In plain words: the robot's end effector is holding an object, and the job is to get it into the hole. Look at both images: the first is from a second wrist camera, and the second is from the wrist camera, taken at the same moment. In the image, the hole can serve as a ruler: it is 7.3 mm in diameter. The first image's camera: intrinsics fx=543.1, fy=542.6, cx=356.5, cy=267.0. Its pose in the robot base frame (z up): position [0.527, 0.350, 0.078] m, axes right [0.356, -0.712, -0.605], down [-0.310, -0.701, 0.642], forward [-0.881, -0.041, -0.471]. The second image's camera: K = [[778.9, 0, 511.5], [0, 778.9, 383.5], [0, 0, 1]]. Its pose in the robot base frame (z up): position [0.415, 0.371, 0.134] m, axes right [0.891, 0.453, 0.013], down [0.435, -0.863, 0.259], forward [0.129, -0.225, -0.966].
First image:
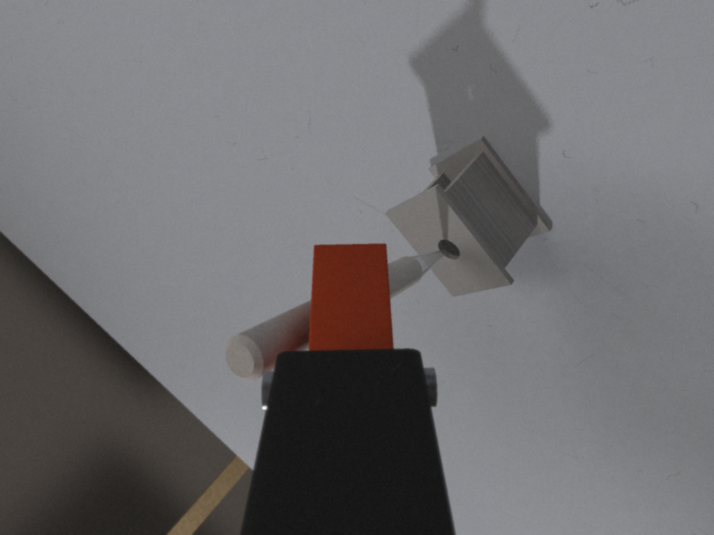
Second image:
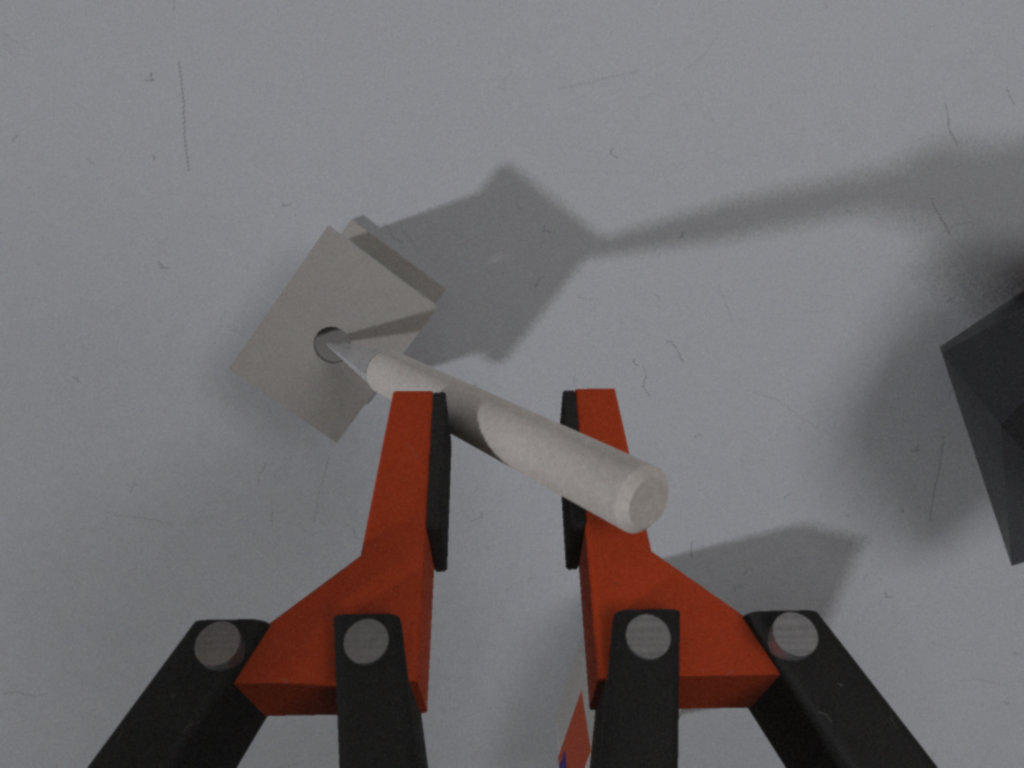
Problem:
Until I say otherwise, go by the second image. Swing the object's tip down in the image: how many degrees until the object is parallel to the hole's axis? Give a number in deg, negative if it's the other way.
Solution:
+1
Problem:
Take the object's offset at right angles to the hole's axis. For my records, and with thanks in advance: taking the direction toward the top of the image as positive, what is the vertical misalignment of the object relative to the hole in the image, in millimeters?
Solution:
+1 mm
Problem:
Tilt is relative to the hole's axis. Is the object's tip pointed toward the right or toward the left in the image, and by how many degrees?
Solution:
Toward the left, 34°
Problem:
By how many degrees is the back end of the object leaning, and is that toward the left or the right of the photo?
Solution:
34°, toward the right.
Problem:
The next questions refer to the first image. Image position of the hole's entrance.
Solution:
(448,249)
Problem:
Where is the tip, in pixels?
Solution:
(443,252)
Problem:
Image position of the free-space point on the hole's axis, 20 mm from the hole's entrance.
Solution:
(409,296)
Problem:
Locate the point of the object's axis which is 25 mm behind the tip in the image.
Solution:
(407,271)
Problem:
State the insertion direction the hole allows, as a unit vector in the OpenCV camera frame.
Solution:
[0.61, -0.64, 0.47]
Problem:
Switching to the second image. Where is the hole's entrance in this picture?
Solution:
(332,345)
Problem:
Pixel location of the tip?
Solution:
(330,343)
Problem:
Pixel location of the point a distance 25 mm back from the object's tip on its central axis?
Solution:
(387,372)
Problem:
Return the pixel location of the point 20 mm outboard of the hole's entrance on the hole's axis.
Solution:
(307,370)
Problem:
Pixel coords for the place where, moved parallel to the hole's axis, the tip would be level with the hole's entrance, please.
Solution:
(332,342)
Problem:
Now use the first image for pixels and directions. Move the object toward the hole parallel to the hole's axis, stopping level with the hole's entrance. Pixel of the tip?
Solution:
(446,248)
